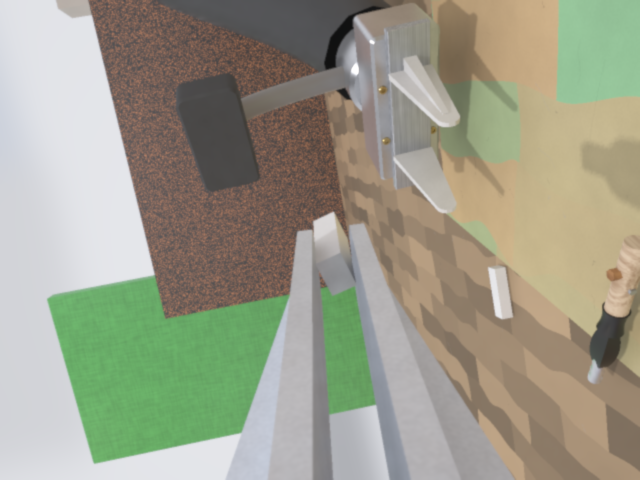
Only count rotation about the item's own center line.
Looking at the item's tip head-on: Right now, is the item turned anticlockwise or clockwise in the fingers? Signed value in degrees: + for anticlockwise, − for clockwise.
-19.0
